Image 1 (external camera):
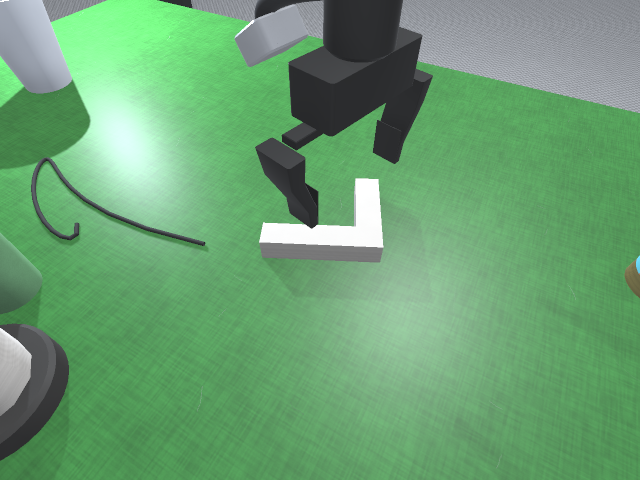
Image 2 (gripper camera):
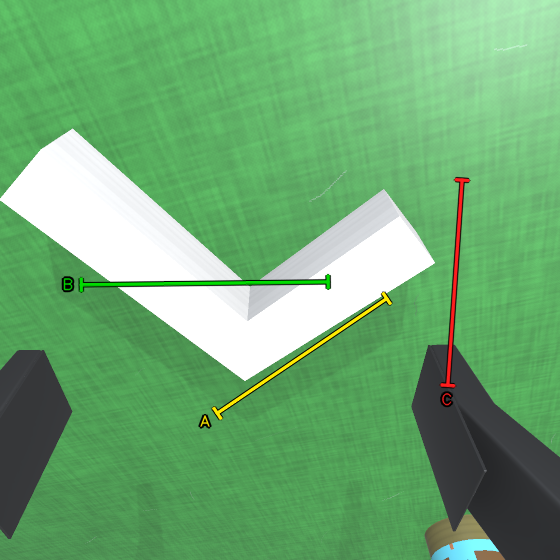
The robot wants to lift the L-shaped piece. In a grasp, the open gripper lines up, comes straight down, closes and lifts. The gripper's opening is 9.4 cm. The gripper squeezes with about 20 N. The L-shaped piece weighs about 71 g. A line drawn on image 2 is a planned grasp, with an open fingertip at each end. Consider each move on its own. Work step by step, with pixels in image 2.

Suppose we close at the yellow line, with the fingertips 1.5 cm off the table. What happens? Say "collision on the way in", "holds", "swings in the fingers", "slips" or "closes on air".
Open fingertips: (217, 413) and (386, 298)
Way in: a finger hits the L-shaped piece at (378, 297).
Answer: collision on the way in

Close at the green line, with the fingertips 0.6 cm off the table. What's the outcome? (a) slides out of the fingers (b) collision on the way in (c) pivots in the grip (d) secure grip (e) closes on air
Open fingertips: (81, 284) and (328, 281)
Way in: a finger hits the L-shaped piece at (331, 326).
Answer: b
